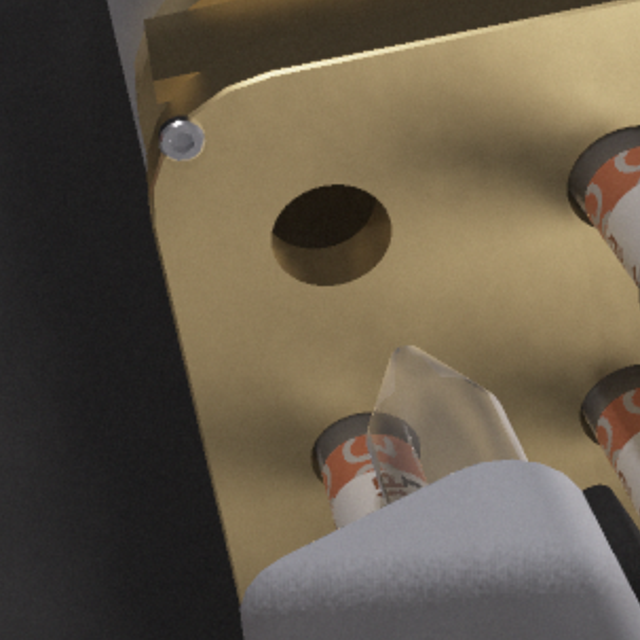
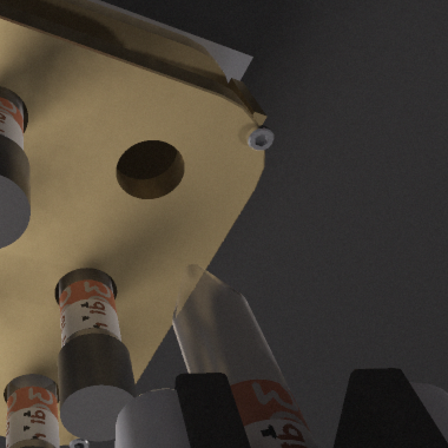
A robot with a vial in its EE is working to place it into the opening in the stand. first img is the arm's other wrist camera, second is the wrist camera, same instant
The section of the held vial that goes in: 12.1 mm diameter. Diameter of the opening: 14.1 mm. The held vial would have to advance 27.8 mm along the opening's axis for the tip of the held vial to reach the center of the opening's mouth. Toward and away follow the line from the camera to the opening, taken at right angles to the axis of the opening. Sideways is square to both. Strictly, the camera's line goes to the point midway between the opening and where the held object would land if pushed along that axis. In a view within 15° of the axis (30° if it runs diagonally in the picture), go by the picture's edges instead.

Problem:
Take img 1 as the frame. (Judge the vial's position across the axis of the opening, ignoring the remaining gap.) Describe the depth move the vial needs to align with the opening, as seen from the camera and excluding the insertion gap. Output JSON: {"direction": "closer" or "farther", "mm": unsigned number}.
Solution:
{"direction": "farther", "mm": 4}
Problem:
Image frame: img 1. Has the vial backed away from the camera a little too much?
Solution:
No
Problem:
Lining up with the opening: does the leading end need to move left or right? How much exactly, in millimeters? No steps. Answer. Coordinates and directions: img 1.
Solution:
Left, 3 mm
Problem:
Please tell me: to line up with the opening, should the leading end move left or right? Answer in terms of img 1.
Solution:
Left
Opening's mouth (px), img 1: [331, 236]
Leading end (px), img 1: [406, 358]
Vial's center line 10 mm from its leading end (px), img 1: [433, 427]
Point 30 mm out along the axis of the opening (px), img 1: [393, 410]
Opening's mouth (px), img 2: [150, 170]
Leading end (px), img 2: [192, 271]
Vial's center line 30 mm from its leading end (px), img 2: [252, 418]
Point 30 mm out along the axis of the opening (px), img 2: [179, 262]
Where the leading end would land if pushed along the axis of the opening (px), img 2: [163, 185]
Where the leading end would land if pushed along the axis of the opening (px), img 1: [345, 203]
